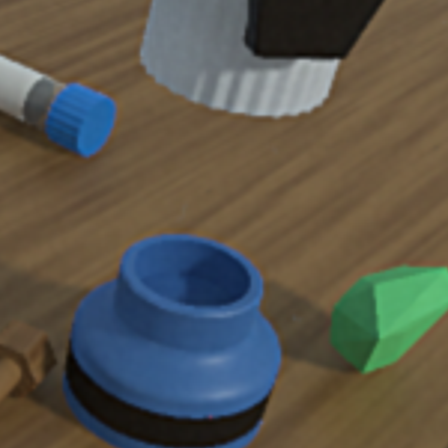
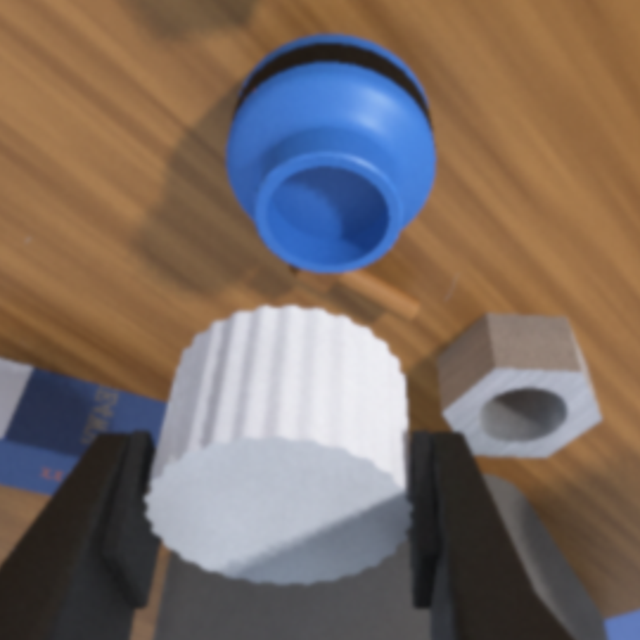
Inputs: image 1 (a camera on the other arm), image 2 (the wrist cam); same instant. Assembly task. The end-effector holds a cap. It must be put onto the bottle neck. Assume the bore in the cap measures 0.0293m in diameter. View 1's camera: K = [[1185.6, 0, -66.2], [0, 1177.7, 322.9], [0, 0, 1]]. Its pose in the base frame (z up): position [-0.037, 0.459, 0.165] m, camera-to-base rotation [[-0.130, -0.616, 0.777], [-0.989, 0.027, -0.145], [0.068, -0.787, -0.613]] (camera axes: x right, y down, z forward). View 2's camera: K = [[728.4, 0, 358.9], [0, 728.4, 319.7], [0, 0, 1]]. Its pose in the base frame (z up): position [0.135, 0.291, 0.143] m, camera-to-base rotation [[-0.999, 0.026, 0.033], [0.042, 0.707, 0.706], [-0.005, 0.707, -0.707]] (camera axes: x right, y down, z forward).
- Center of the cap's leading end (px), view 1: (233, 71)
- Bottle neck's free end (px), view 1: (192, 272)
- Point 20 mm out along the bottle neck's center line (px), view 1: (213, 186)
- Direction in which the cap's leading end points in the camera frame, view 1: [-0.11, 0.78, 0.61]
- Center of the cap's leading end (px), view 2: (291, 390)
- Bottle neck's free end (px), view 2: (328, 218)
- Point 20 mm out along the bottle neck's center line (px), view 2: (323, 290)
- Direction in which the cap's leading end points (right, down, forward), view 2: [0.00, -0.68, 0.74]
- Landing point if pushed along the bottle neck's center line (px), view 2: (307, 219)
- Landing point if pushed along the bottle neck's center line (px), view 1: (186, 260)

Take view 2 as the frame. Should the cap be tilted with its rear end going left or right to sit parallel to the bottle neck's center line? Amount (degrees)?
0.2° left

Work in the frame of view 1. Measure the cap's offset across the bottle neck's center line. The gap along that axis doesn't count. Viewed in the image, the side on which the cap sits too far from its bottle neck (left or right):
Left
